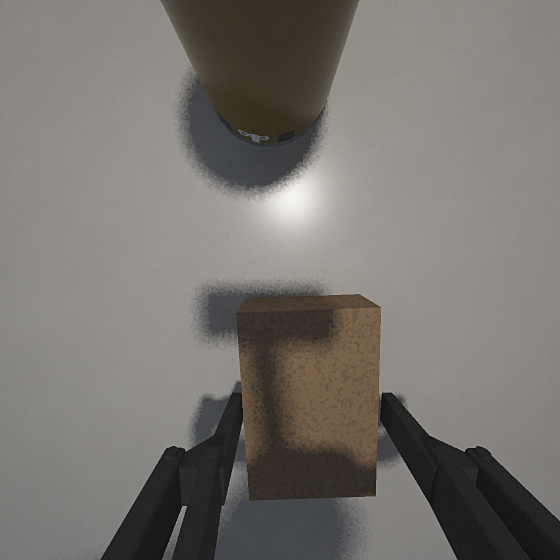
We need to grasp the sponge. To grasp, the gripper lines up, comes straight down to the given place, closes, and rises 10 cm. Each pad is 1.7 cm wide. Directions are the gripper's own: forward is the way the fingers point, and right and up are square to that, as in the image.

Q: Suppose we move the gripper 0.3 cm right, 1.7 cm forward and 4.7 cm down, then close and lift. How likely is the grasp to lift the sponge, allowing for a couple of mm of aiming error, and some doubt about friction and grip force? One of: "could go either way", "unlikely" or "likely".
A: could go either way

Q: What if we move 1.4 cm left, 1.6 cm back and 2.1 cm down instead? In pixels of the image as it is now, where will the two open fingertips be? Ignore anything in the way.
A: (210, 467) and (364, 467)

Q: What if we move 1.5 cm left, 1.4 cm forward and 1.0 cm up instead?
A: (221, 375) and (347, 376)
